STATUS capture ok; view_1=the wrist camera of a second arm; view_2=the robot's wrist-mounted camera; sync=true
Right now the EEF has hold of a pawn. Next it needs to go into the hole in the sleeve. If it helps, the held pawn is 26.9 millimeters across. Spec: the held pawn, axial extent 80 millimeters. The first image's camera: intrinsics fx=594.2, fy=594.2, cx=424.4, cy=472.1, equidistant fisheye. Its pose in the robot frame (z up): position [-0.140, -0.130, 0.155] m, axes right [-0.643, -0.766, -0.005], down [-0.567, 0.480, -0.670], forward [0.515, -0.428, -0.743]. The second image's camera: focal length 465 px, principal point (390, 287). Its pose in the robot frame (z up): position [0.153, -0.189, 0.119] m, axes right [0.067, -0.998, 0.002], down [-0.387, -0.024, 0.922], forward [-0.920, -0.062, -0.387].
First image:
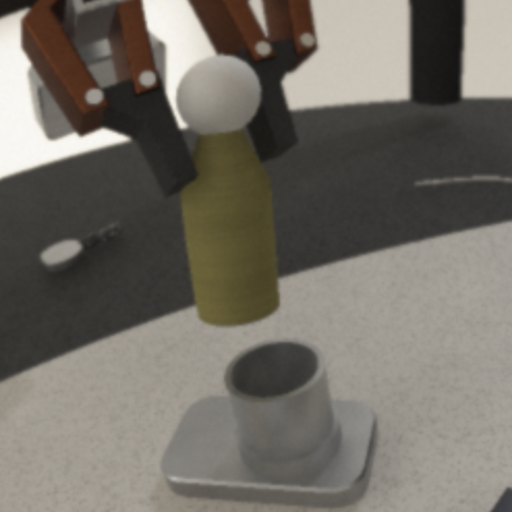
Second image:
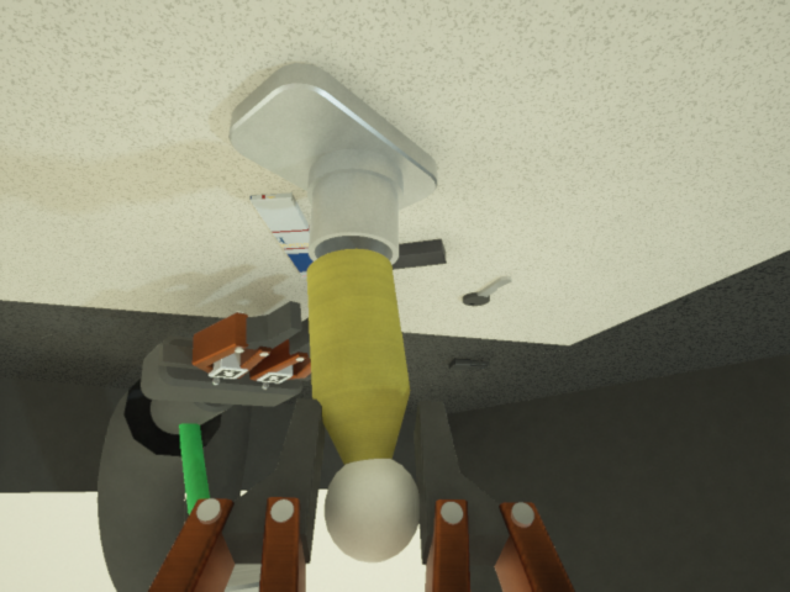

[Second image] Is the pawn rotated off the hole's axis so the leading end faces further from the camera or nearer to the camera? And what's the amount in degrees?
further, 5 deg

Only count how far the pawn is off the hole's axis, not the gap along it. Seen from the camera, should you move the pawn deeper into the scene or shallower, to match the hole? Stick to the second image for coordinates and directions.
Deeper

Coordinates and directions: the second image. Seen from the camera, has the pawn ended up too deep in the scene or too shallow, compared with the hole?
Too shallow

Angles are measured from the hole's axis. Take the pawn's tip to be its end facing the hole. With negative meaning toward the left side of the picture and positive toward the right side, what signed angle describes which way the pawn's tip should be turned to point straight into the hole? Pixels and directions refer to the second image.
+7°

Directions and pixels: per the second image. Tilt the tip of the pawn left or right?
Right
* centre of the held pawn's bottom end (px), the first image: (239, 308)
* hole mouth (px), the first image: (274, 368)
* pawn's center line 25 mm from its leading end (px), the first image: (230, 235)
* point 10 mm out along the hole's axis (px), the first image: (268, 342)
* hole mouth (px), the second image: (353, 254)
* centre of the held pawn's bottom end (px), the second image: (349, 271)
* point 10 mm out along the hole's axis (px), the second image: (353, 279)
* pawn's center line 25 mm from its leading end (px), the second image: (356, 345)
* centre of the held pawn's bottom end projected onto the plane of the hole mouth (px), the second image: (351, 230)
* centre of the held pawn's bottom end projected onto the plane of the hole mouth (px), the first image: (247, 345)

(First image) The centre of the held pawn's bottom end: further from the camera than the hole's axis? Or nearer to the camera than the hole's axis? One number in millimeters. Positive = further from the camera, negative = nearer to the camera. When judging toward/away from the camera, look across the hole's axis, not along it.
16
